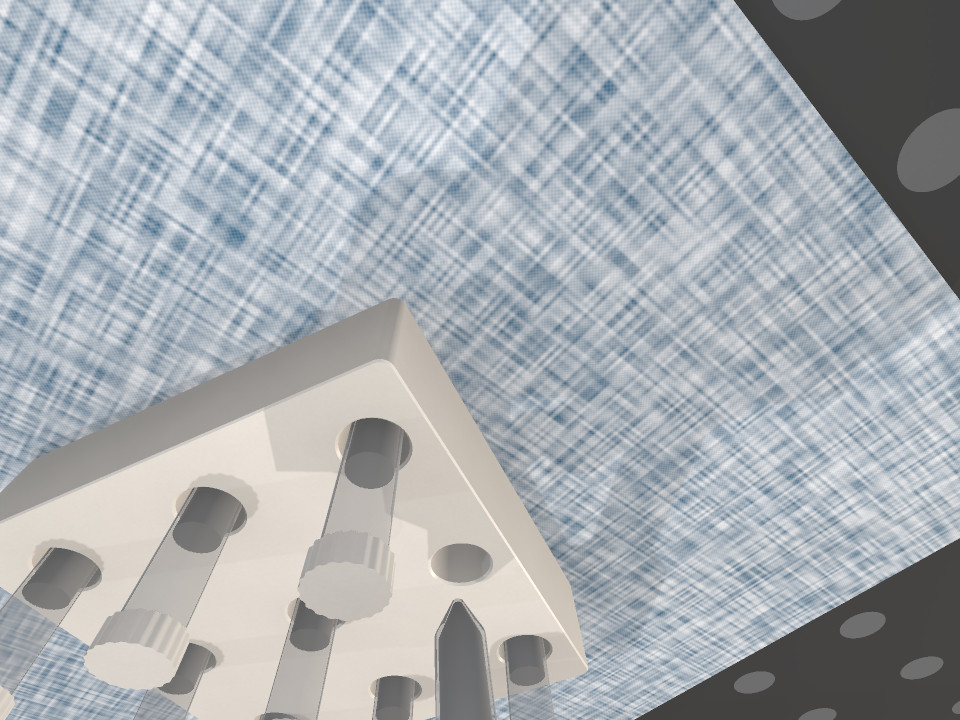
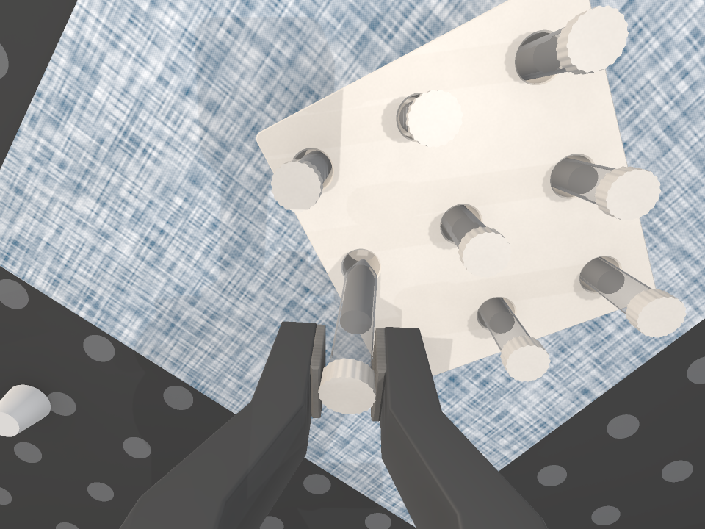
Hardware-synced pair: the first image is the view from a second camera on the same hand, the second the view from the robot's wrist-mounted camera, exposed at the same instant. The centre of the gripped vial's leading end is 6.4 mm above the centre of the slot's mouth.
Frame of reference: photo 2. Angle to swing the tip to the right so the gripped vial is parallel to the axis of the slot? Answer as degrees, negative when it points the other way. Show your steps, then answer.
Tip at (362, 262)
50 mm back along its center line: (349, 371)
If it were straight, that would be at (359, 337)
The difference has a component of 8.6 px to the left
At about 4.12 px/mm, that's 8.6 / 4.12 = 2.1 mm
Its tail end leans asin(2.1 / 50) = 2° that way, so its tip points to the right
Answer: -2
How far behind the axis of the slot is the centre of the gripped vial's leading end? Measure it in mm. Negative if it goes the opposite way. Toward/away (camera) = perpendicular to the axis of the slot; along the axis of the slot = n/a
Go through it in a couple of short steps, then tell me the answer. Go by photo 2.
Photo 2: tip at (362, 262), slot at (361, 267)
Photo 1: tip at (457, 603), slot at (460, 565)
Let g be the gap along the axis, d the offset away from photo 2's camera, and s the offset to the right in photo 2
s ≈ 0.6 mm
In photo 2 it looks -2.0 mm out along the axis: 0.37 g + 0.93 d - 0.01 s = -2.0
In photo 1 it looks 7.9 mm out along the axis: 0.79 g - 0.61 d - 0.03 s = 7.9
Solving: g = 6.4 mm, d = -4.7 mm
Answer: -4.7
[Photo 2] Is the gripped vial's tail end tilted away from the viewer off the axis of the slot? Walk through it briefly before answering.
If it were straight, the gripped vial would be seen about 21° from end-on
It's seen about 33° from end-on
Its tail end leans 33 - 21 = 12° away from the viewer, so its tip points toward the viewer
Answer: yes
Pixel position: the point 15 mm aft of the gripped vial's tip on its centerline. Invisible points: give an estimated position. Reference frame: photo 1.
(461, 659)
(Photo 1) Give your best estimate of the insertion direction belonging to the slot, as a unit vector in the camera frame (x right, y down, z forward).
[-0.04, -0.51, 0.86]
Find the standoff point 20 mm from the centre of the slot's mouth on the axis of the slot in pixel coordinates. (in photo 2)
(359, 290)
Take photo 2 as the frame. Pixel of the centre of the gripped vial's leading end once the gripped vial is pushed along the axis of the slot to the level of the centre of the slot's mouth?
(363, 256)
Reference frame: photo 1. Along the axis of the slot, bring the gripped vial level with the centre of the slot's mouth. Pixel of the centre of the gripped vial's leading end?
(457, 578)
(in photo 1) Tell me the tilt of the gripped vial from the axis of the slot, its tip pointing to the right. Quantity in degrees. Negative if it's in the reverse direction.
-3
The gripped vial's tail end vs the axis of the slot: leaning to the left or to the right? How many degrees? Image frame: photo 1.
3 degrees right
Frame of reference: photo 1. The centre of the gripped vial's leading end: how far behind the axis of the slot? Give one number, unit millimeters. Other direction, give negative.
+4.7
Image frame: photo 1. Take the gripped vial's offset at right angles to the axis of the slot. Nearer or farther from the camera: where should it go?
nearer
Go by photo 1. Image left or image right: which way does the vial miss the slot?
Image left
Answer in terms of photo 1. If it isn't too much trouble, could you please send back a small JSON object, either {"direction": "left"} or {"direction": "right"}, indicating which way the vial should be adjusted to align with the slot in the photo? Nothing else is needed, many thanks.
{"direction": "right"}
